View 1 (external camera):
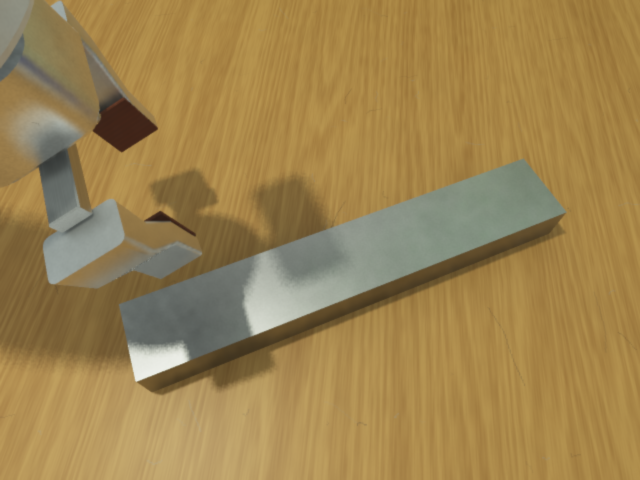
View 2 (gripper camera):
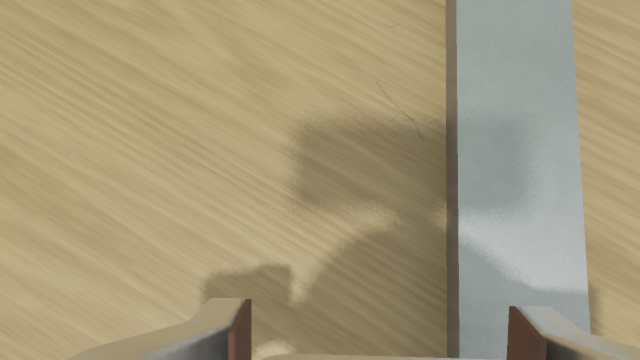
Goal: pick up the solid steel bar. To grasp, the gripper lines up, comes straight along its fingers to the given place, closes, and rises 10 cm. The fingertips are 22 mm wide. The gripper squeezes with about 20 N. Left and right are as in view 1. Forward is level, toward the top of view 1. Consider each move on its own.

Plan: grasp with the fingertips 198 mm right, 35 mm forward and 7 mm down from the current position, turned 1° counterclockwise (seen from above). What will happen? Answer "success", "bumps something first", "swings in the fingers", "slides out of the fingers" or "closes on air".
closes on air

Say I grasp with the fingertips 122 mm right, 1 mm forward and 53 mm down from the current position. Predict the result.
It swings in the fingers, since they grip too far from its center of mass.

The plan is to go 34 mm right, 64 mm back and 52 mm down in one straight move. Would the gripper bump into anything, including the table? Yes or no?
Yes
